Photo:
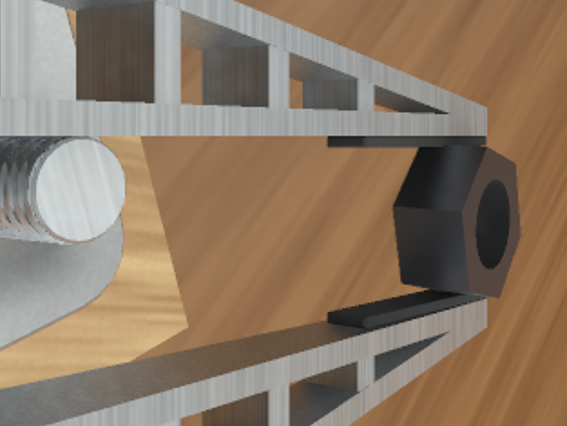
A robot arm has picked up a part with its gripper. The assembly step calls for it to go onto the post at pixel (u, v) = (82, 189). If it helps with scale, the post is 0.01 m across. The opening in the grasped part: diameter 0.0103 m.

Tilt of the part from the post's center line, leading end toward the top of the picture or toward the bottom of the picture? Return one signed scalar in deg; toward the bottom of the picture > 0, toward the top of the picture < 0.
-1

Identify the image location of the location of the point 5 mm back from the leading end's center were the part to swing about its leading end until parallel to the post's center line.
[461, 220]

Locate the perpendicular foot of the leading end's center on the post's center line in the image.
[148, 193]

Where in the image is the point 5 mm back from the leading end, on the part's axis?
[465, 221]

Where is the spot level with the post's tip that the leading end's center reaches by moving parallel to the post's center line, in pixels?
[365, 214]

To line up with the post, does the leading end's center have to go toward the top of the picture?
Yes

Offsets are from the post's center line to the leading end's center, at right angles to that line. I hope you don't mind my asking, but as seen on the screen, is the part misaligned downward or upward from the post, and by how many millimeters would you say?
Downward, 1 mm

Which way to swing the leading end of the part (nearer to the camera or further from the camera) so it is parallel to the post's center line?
Further

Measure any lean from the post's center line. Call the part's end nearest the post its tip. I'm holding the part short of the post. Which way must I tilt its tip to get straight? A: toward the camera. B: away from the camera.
B

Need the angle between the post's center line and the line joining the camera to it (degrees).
34°

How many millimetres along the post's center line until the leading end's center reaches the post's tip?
9 mm

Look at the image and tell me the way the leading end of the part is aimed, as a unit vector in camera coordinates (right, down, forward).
[-0.90, -0.04, 0.43]

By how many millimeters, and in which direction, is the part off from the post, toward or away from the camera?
40 mm away from the camera

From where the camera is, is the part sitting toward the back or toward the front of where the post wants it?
back

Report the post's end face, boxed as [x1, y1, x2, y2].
[33, 136, 127, 243]

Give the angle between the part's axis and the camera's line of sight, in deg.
64°
